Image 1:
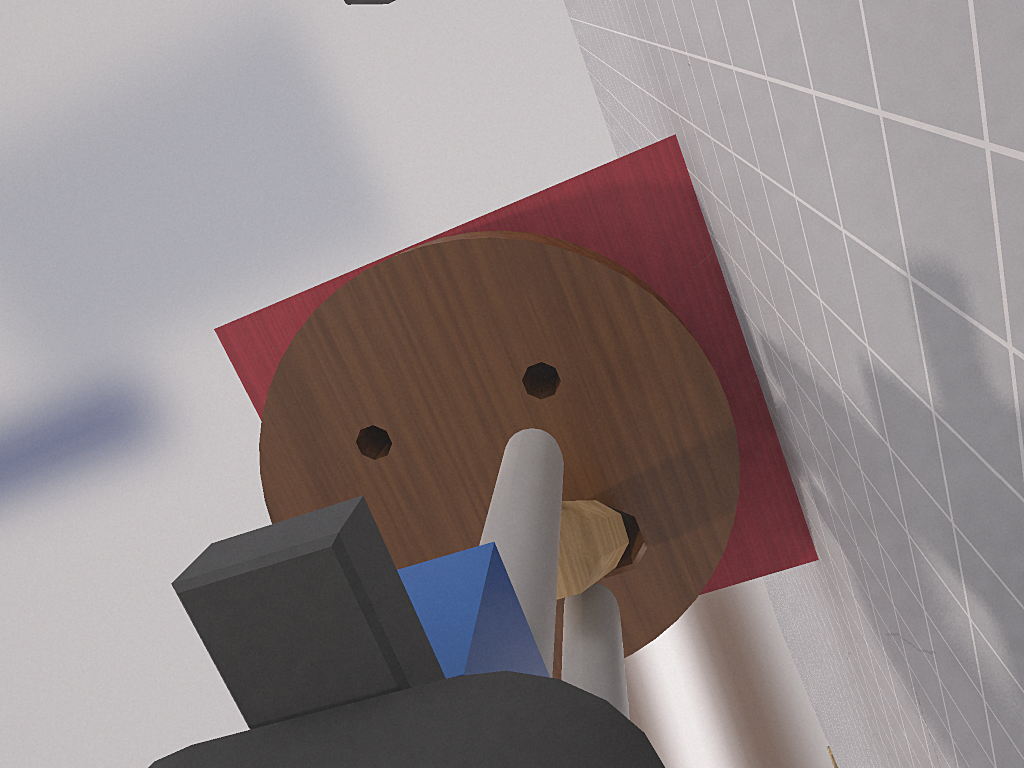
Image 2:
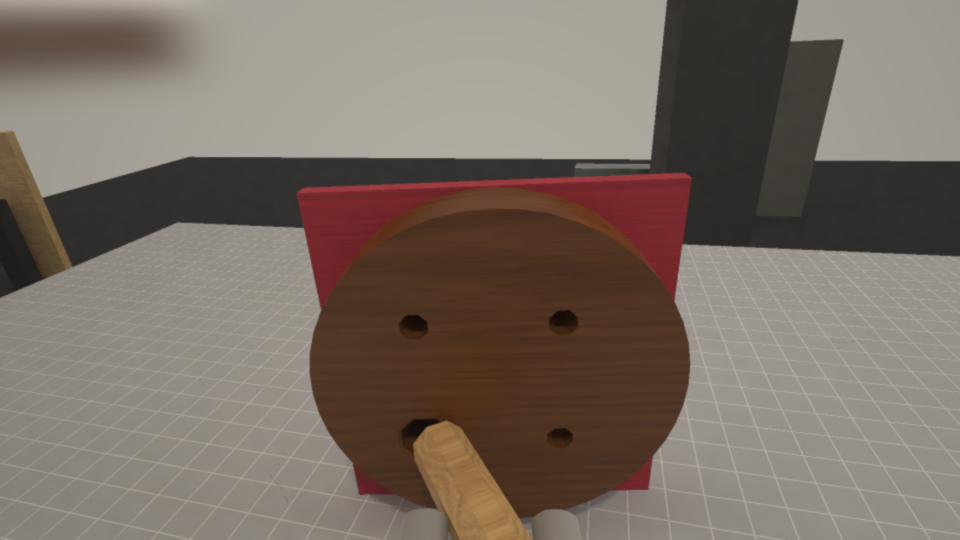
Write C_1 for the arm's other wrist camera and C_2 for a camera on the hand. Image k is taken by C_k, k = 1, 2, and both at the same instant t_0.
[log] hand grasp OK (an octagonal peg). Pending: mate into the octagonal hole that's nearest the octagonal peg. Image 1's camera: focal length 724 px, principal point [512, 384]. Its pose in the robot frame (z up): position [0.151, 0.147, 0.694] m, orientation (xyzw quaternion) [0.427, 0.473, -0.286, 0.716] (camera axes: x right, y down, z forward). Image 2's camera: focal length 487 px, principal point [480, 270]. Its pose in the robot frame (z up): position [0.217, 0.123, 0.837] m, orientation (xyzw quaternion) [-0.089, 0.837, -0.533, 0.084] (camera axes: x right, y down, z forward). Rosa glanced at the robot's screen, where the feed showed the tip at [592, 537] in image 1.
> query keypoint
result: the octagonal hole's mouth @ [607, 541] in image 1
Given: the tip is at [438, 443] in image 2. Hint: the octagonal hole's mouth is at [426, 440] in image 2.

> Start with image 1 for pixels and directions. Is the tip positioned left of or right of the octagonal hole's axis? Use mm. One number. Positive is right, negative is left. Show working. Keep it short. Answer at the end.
Tip at [592, 537], octagonal hole at [607, 541]
Gap along the axis ≈ 3.9 mm
Pushed straight in, it lands at [592, 529]
Its miss has a component of 14.6 px left
Scale that way ≈ 4.09 px/mm
Offset = 14.6 / 4.09 = 3.6 mm
=> -3.6
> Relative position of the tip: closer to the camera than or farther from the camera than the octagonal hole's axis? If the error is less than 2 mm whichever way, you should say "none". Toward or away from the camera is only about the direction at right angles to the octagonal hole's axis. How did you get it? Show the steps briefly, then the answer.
Image 1: tip at [592, 537], octagonal hole at [607, 541]
Image 2: tip at [438, 443], octagonal hole at [426, 440]
Let g be the gap along the axis, d the offset away from image 1's camera, and s the offset to the right in image 1
s ≈ -3.6 mm
In image 1 it looks -1.2 mm out along the axis: 0.48 g + 0.88 d + 0.02 s = -1.2
In image 2 it looks 0.4 mm out along the axis: 0.7 g - 0.07 d + 0.71 s = 0.4
Solving: g = 3.9 mm, d = -3.4 mm
=> Closer
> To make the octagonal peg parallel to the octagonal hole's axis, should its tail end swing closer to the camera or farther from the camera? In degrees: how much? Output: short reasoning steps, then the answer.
Tip at [592, 537]
30 mm back along its center line: [569, 544]
If it were straight, that would be at [594, 608]
The difference has a component of 56.1 px closer to the camera
At about 4.42 px/mm, that's 56.1 / 4.42 = 12.7 mm
Its tail end leans asin(12.7 / 30) = 25° that way, so its tip points farther from the camera
=> 25° farther
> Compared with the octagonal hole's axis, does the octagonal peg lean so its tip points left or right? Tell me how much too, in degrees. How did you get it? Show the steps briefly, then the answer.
Tip at [592, 537]
30 mm back along its center line: [569, 544]
If it were straight, that would be at [594, 608]
The difference has a component of 21.8 px left
At about 4.99 px/mm, that's 21.8 / 4.99 = 4.4 mm
Its tail end leans asin(4.4 / 30) = 8° that way, so its tip points right
=> 8° right
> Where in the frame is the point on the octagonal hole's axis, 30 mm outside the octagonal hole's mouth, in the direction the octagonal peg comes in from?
[612, 612]
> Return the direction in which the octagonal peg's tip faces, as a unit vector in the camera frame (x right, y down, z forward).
[0.26, 0.15, 0.95]
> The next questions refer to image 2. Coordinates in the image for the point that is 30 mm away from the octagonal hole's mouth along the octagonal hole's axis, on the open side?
[414, 520]
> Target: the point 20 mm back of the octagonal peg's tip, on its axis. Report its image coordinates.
[462, 488]
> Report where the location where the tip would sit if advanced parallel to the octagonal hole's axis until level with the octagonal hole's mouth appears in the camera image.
[439, 435]
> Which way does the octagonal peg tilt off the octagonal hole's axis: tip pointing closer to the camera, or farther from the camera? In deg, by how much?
6° farther
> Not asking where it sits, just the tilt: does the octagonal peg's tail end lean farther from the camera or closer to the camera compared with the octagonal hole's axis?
Closer
